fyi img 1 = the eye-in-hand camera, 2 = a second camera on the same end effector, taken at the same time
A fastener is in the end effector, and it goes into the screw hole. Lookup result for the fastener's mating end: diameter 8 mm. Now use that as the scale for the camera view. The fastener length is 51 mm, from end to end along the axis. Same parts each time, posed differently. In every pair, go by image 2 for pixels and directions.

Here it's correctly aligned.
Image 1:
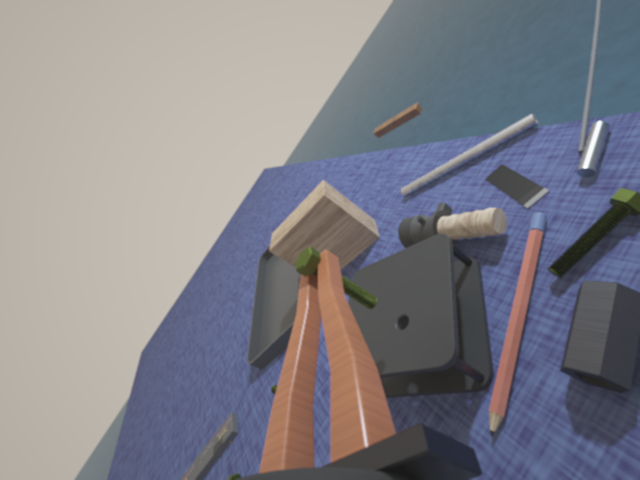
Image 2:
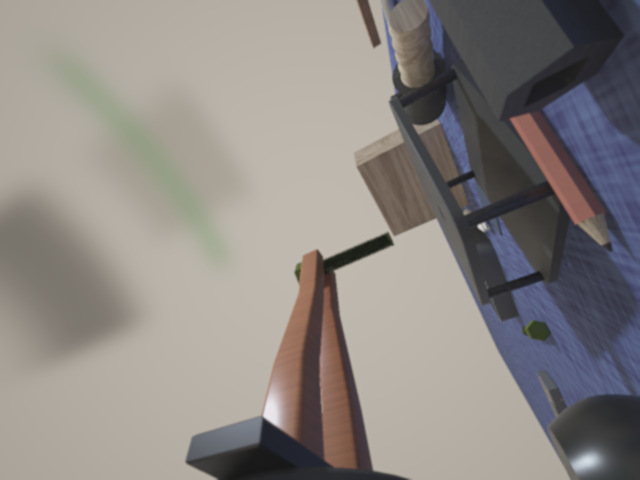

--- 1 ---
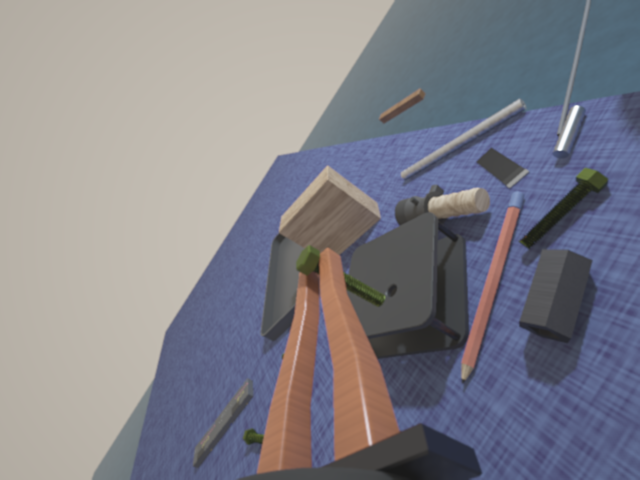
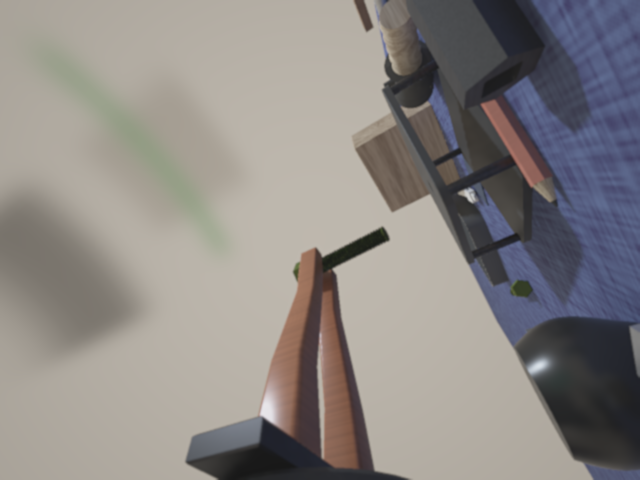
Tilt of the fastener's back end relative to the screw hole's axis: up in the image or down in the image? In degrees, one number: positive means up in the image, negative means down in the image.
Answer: -2
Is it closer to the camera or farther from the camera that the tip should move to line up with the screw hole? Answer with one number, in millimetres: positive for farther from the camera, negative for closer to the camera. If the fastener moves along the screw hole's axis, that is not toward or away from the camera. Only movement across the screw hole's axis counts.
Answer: 32.0
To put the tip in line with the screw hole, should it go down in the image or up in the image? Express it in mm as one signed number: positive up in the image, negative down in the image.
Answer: 10.0
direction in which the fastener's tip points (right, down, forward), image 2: [0.79, -0.44, -0.42]

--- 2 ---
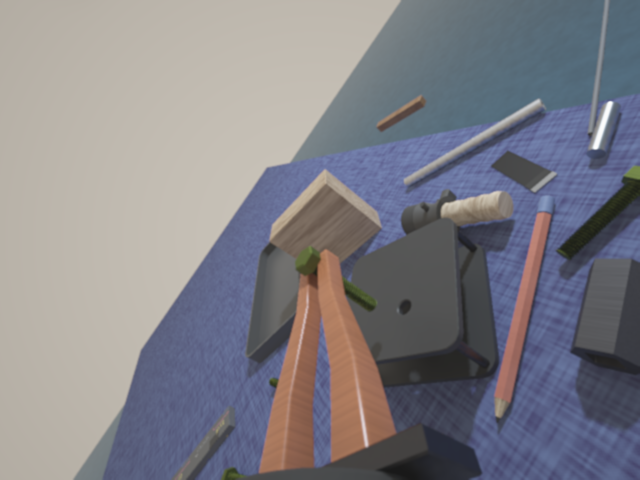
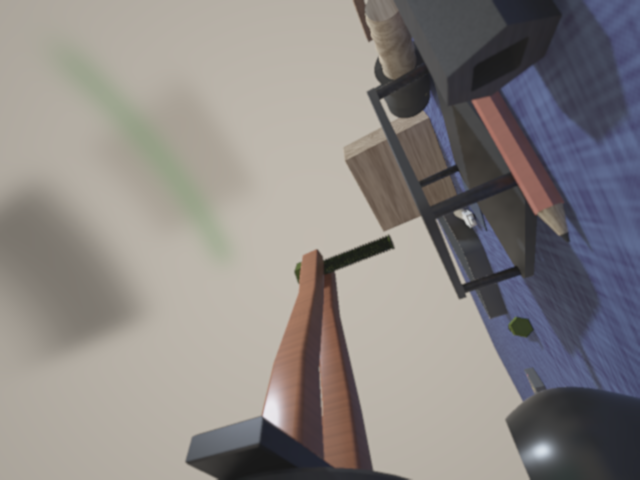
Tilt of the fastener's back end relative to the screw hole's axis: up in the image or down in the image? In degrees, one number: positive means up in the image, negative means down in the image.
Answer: 1
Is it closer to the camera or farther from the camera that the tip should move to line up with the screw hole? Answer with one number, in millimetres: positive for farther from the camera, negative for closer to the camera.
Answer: -3.6
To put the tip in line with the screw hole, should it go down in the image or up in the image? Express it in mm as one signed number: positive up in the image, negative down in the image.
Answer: 9.2
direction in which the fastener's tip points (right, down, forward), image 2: [0.87, -0.37, -0.33]

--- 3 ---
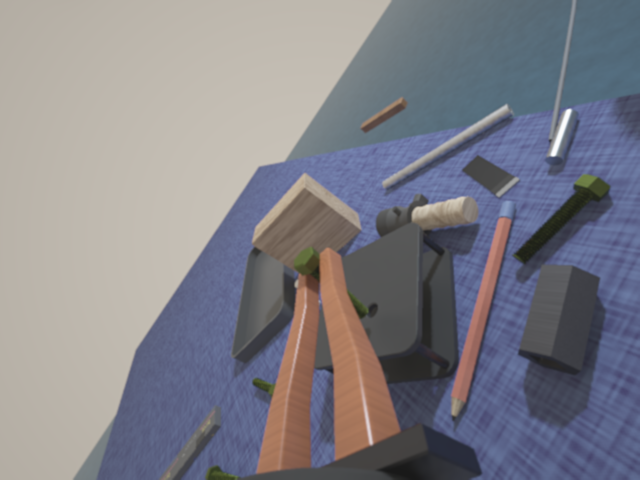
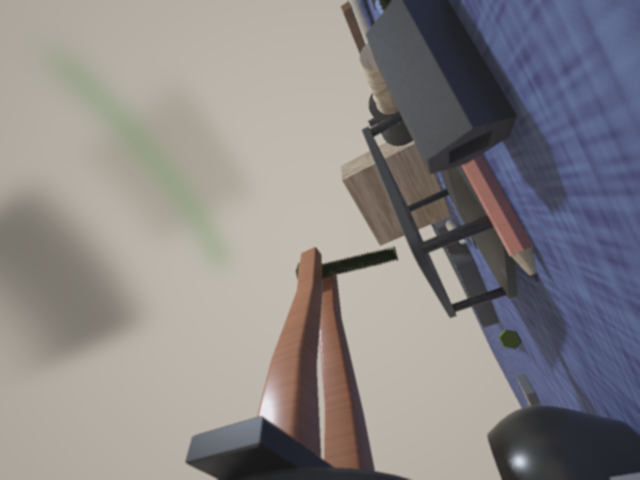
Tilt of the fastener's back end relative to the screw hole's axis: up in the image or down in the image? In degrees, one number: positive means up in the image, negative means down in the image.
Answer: 9
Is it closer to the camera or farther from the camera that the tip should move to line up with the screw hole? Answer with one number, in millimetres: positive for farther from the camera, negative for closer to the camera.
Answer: 5.5
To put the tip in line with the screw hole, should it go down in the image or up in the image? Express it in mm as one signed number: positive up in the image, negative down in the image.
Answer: 4.5
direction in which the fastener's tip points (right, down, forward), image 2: [0.93, -0.25, -0.28]
